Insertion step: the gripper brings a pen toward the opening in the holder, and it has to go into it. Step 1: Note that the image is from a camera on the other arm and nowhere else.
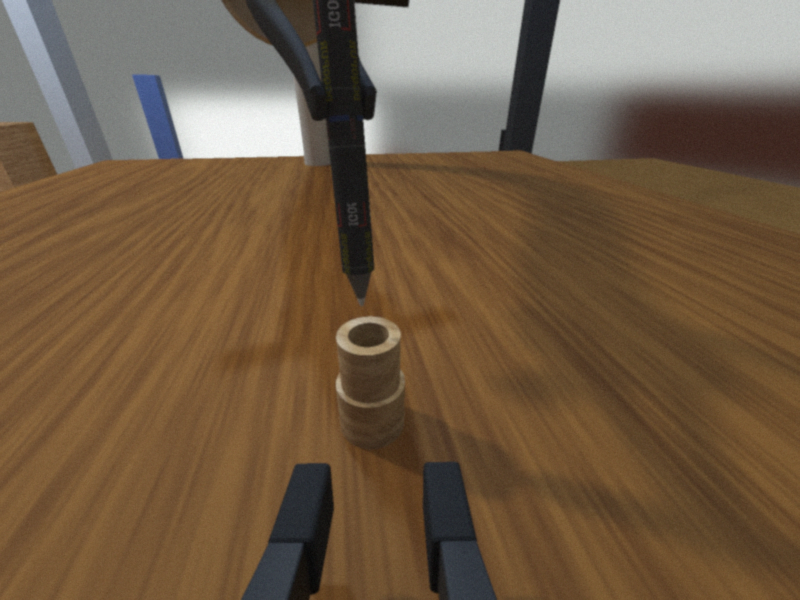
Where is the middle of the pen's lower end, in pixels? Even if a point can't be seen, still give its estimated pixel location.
(361,305)
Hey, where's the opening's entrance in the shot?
(368,334)
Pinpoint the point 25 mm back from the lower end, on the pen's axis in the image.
(355,235)
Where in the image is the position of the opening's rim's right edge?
(389,333)
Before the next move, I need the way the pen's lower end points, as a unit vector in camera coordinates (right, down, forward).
[0.05, 0.93, 0.36]
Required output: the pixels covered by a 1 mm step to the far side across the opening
1.6
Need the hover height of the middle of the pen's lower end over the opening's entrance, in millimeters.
10.7
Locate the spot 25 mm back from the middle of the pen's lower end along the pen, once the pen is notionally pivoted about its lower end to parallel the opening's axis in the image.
(358,238)
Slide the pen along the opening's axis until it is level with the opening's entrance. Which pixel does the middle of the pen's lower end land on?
(363,330)
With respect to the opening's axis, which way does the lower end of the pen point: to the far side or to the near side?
near side
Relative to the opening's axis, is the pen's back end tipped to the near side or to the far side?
far side
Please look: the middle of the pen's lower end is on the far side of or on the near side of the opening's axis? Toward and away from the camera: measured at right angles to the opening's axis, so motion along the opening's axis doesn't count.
far side
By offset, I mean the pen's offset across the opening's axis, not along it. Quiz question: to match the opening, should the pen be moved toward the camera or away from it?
Toward it
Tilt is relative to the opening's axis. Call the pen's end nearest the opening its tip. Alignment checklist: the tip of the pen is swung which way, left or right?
right
